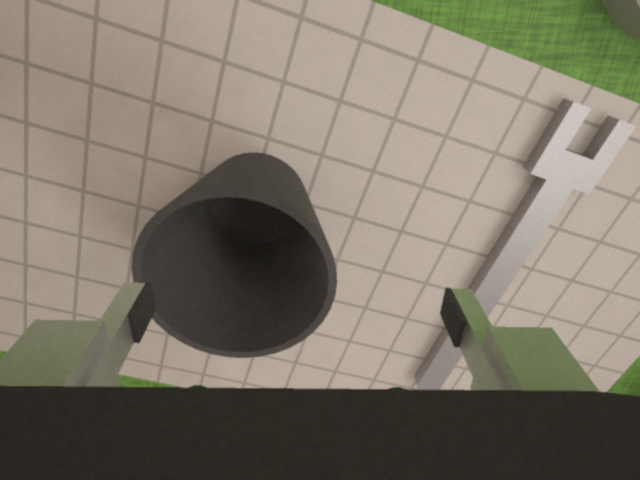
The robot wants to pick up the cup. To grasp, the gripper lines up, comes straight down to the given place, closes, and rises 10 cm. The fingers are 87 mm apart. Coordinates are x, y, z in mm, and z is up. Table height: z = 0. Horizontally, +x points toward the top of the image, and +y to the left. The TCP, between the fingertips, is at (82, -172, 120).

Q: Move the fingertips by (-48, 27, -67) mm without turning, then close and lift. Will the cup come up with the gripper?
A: Yes
